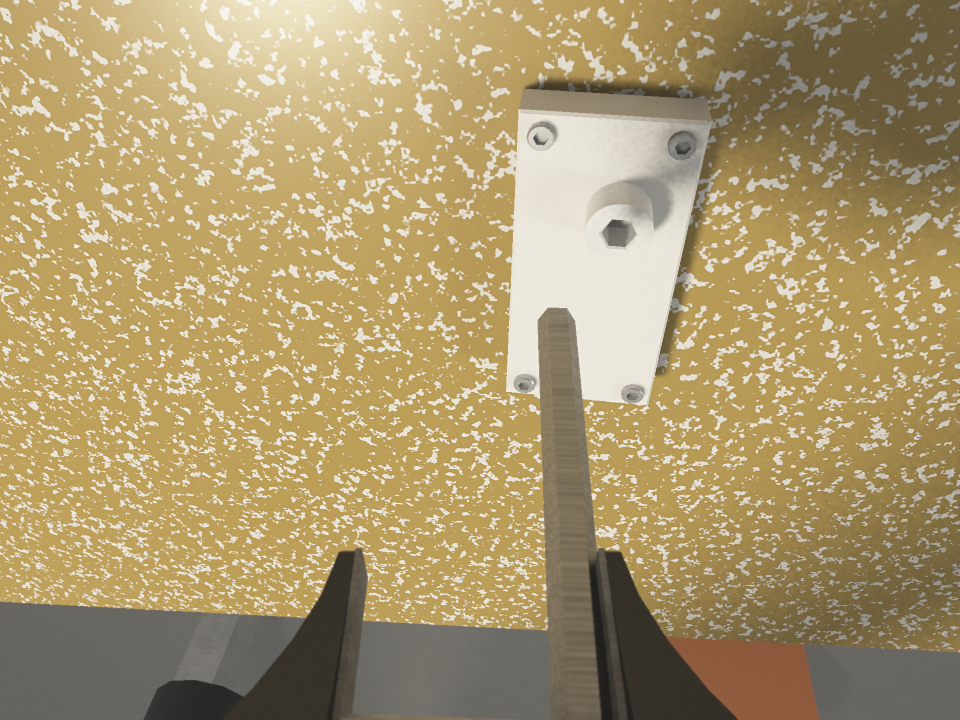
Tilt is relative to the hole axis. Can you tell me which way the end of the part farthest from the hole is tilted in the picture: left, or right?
Right
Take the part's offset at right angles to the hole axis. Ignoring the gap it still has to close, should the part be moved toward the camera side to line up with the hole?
No
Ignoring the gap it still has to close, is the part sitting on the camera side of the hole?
Yes
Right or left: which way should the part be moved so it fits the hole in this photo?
right
